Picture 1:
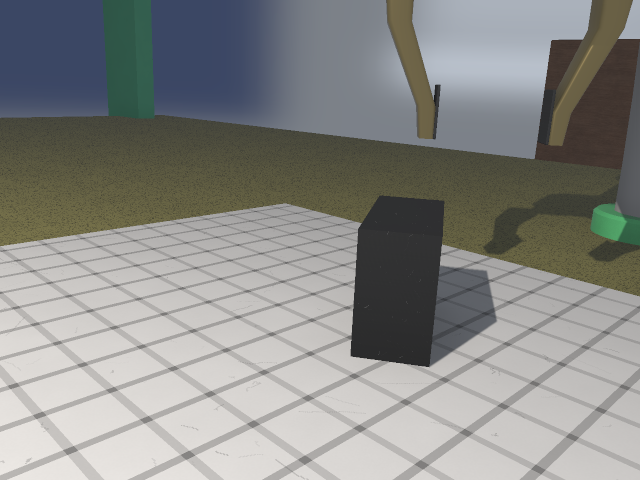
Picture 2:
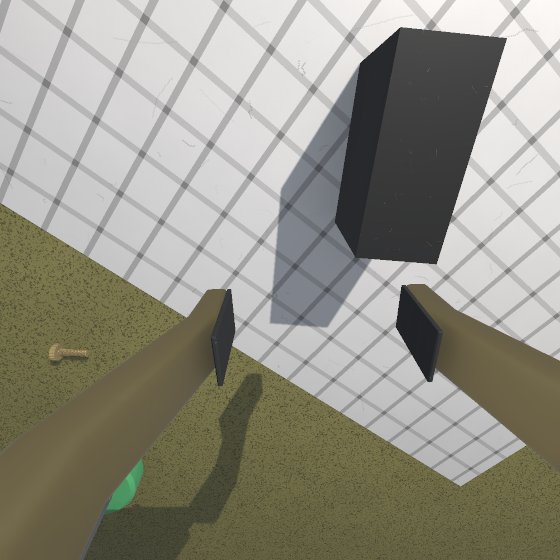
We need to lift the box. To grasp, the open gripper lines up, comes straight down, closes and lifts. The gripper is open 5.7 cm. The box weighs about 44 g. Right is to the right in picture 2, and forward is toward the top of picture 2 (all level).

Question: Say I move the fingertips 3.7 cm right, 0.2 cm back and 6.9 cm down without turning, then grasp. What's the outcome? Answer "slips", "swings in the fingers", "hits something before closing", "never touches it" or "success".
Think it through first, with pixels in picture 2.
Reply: Open fingertips: (319, 249) and (424, 247)
Their height above the table: 2.5 cm
Way in: clear.
The fingers overlap it by 3.6 cm from their tips.
They meet a corner or a slope.
That's too steep for friction to hold.
Answer: slips
